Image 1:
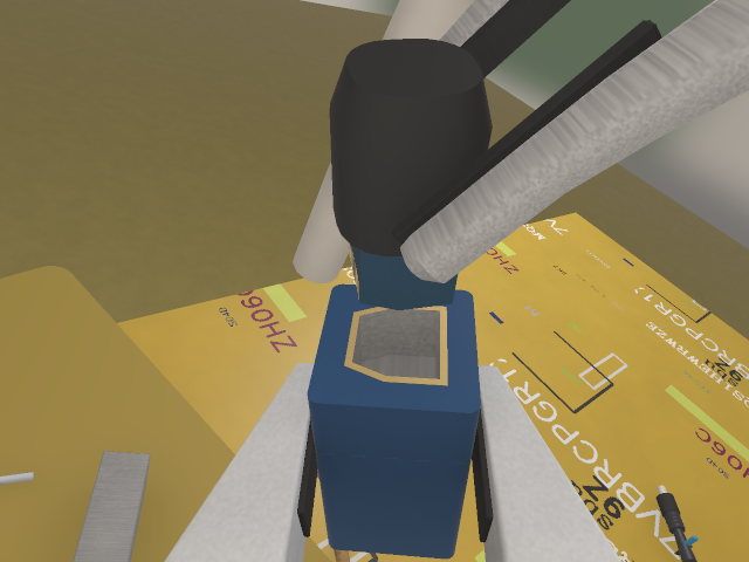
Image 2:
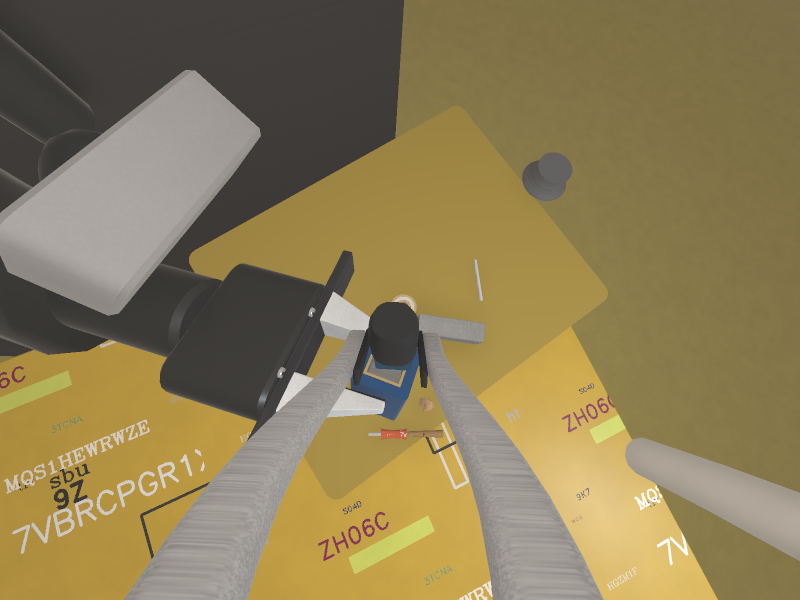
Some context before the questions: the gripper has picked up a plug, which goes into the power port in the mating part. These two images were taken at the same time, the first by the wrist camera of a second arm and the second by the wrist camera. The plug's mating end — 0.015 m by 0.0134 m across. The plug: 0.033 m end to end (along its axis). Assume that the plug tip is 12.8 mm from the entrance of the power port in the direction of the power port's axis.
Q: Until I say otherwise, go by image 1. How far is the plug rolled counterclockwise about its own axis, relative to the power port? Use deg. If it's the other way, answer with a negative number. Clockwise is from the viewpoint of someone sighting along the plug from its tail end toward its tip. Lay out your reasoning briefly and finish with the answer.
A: Across its tip, its midline runs from (354, 279) to (438, 269)
Matched to the power port, that would run from (354, 270) to (440, 277)
So it's rolled about 16° counterclockwise
Final answer: 16
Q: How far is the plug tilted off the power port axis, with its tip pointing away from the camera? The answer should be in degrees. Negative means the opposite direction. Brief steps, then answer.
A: If it were straight, the plug would be seen about 51° from end-on
It's seen about 45° from end-on
Its tail end leans 51 - 45 = 6° towards the camera, so its tip points away from the camera
Final answer: 6
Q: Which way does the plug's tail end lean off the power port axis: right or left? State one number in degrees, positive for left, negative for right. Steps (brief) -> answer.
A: Tip at (397, 274)
30 mm back along its center line: (411, 91)
If it were straight, that would be at (400, 79)
The difference has a component of 10.9 px right
At about 8.51 px/mm, that's 10.9 / 8.51 = 1.3 mm
Its tail end leans asin(1.3 / 30) = 2° that way, so its tip points left
Final answer: -2
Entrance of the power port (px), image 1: (397, 340)
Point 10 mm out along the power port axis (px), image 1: (398, 295)
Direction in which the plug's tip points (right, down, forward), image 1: [-0.03, 0.70, 0.72]
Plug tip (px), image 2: (394, 354)
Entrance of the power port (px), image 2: (387, 364)
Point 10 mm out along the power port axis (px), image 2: (389, 356)
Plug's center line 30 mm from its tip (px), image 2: (393, 324)
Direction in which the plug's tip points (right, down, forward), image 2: [0.00, 0.50, 0.86]
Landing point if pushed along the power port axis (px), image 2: (391, 364)
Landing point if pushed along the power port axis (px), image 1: (396, 332)
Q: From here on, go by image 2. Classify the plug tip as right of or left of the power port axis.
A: Right
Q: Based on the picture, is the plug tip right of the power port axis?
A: Yes
